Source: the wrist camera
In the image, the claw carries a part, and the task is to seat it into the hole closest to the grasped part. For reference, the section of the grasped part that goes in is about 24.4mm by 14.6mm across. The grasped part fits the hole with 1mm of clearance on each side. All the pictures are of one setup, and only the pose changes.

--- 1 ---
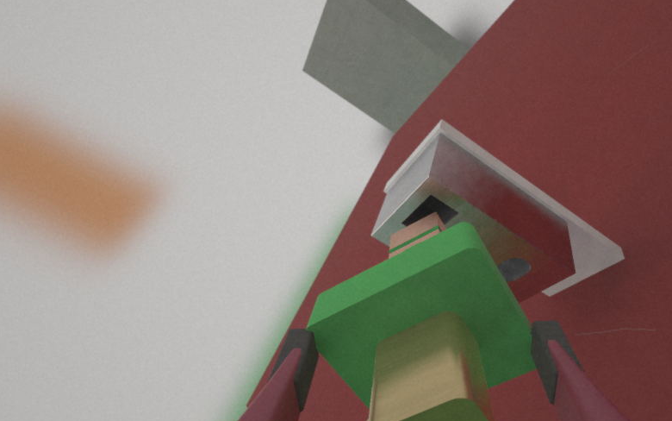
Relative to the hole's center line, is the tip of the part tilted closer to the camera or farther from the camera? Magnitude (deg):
farther, 19.8°

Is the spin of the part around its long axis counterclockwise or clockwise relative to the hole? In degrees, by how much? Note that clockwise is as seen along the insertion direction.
clockwise, 24.4°

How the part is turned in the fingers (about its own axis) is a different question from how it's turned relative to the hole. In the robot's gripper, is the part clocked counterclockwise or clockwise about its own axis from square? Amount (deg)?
counterclockwise, 28.0°
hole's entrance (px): (429, 218)
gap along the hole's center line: 15 mm

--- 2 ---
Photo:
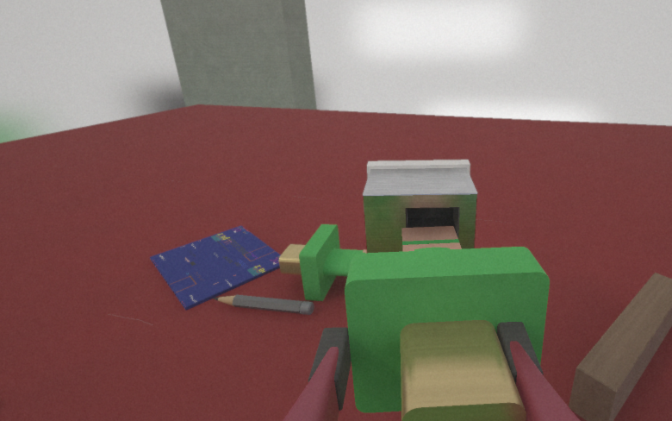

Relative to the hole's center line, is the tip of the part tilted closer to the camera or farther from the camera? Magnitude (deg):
farther, 2.7°

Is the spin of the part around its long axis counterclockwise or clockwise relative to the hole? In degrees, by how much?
counterclockwise, 0.4°

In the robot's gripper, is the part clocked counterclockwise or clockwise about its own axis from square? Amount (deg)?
clockwise, 0.8°
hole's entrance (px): (432, 223)
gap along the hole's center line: 14 mm

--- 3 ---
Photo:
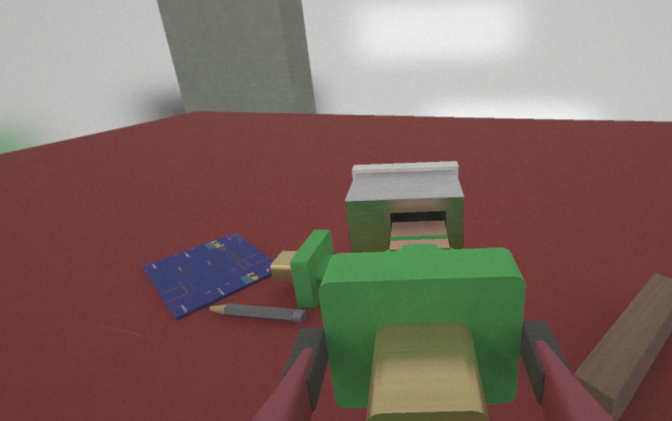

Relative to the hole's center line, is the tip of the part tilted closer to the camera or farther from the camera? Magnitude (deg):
0.0°

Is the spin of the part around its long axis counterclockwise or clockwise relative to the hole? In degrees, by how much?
0.0°

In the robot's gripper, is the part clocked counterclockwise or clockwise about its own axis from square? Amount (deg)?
0.0°
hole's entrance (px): (418, 228)
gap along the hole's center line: 7 mm

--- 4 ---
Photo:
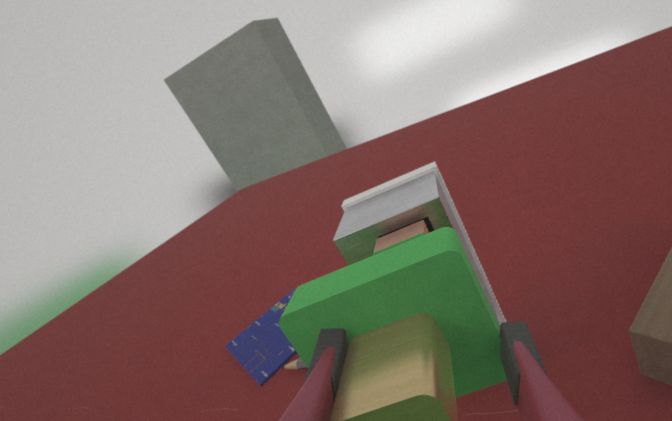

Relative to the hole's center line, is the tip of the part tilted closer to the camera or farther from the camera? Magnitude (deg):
farther, 2.1°

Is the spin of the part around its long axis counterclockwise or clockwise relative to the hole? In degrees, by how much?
counterclockwise, 0.5°

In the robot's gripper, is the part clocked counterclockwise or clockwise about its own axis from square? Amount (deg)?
counterclockwise, 22.6°
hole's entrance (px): (409, 241)
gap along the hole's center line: 6 mm

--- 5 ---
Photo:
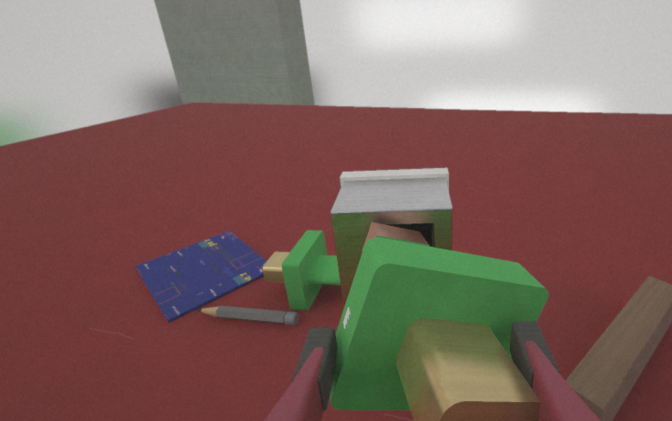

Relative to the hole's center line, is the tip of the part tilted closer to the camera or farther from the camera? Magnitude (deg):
farther, 4.0°

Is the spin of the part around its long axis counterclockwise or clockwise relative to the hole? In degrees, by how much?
clockwise, 22.0°

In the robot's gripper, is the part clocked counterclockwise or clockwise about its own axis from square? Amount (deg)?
clockwise, 21.7°
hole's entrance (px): (406, 239)
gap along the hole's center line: 4 mm

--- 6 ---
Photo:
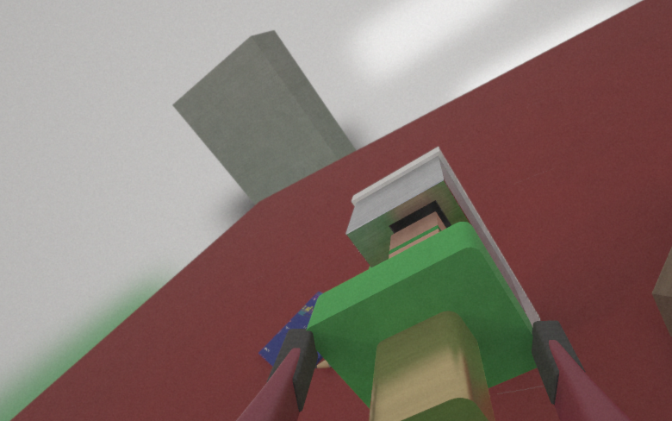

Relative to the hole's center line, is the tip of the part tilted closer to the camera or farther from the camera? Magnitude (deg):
0.0°

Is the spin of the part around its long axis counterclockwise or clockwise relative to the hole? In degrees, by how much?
0.0°

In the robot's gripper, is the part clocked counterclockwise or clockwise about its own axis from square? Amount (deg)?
counterclockwise, 28.9°
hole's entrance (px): (420, 226)
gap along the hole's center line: 10 mm
